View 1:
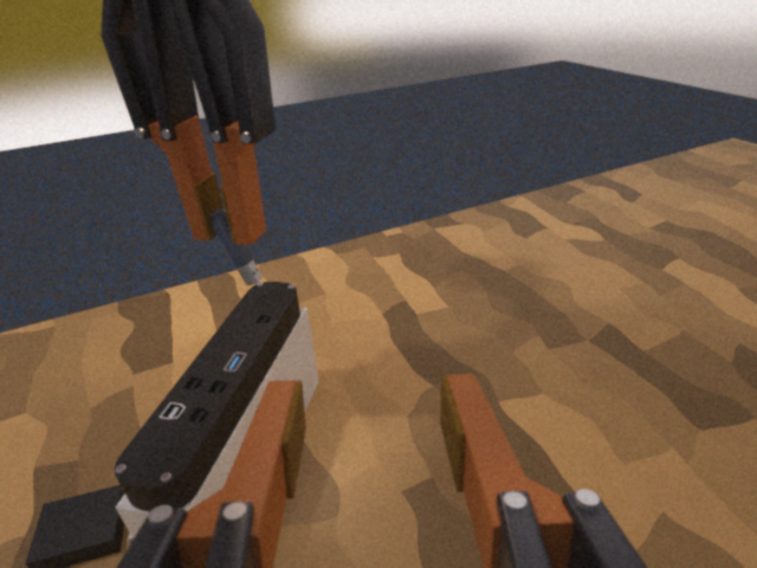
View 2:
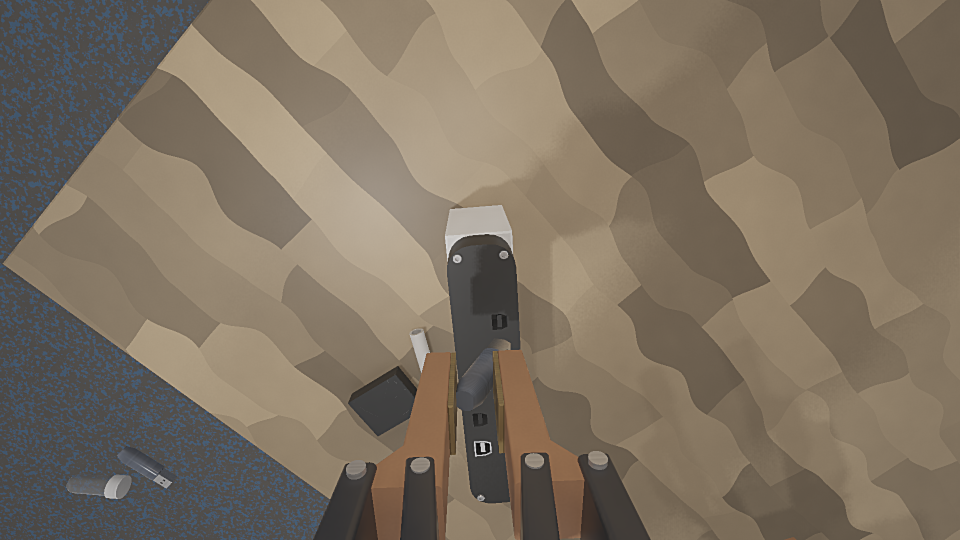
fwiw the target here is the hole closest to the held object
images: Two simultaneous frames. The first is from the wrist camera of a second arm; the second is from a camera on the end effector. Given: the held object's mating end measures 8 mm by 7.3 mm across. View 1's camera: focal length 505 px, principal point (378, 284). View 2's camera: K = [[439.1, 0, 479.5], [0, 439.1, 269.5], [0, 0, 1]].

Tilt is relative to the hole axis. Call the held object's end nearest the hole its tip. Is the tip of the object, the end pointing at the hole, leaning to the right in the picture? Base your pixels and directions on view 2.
Yes
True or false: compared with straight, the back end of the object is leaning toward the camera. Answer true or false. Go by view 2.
true
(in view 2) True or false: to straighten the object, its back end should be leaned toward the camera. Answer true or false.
false
